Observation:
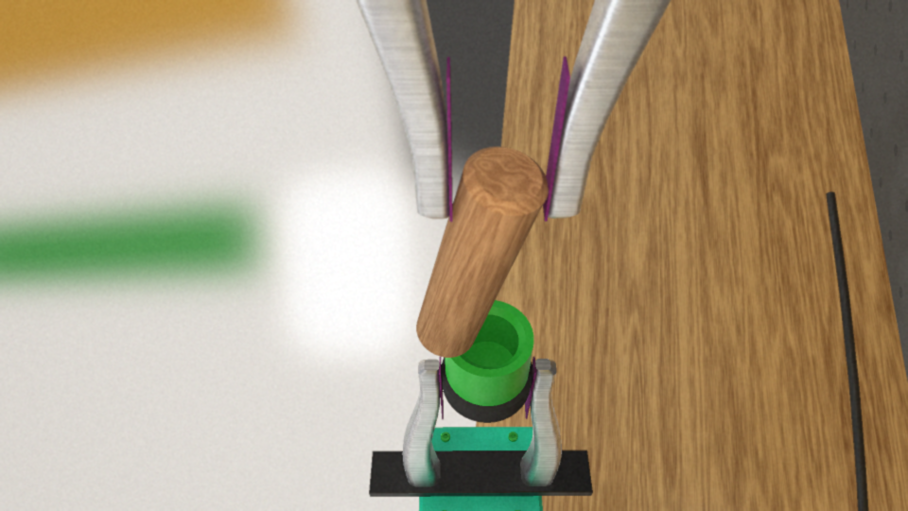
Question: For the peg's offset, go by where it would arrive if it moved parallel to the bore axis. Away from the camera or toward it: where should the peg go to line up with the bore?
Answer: Away from it
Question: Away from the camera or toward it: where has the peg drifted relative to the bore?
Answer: Toward it
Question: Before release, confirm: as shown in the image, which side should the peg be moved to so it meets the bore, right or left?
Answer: Right
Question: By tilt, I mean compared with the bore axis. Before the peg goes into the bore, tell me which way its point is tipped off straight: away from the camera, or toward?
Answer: Away
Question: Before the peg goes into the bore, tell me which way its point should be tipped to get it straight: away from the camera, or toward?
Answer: Toward
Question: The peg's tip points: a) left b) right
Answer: a
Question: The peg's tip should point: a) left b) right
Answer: b
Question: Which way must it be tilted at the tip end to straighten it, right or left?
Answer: right
